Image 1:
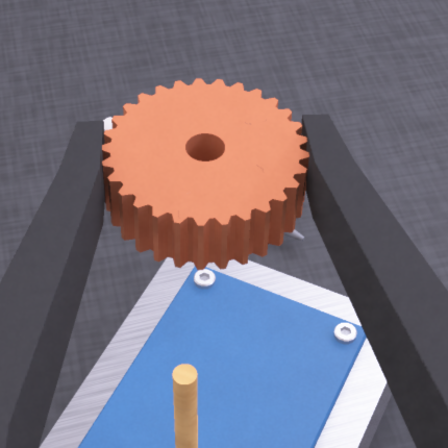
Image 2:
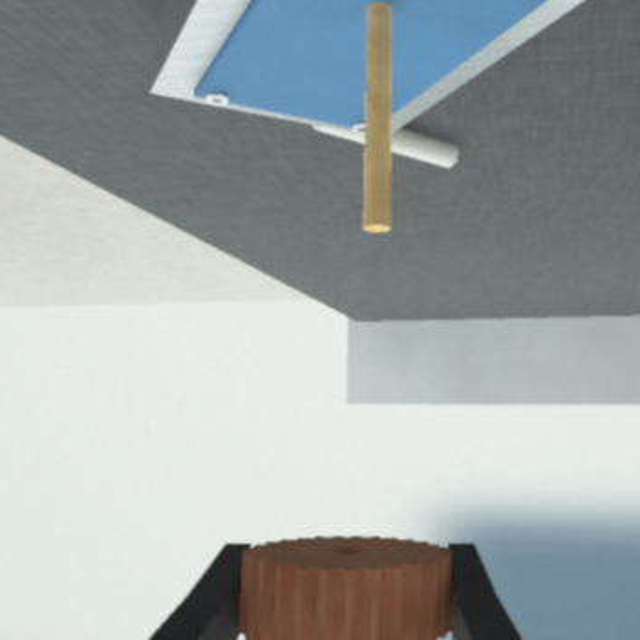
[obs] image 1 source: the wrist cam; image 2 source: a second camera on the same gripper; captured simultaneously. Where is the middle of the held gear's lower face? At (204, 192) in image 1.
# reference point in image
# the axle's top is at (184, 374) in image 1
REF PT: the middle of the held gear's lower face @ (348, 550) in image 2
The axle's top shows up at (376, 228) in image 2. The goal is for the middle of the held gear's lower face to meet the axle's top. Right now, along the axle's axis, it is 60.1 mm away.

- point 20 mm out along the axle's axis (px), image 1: (183, 321)
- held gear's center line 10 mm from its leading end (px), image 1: (205, 154)
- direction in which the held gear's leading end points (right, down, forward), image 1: [-0.01, 0.70, 0.72]
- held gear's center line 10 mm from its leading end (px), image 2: (346, 612)
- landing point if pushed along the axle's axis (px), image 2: (354, 228)
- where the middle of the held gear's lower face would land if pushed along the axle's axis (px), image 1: (205, 374)

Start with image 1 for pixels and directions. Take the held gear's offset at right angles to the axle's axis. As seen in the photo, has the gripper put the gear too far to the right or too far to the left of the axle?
It has put it too far to the right.

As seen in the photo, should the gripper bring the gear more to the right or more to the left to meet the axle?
It should bring it more to the left.

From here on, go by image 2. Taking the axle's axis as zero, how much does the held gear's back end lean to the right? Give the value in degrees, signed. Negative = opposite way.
-1
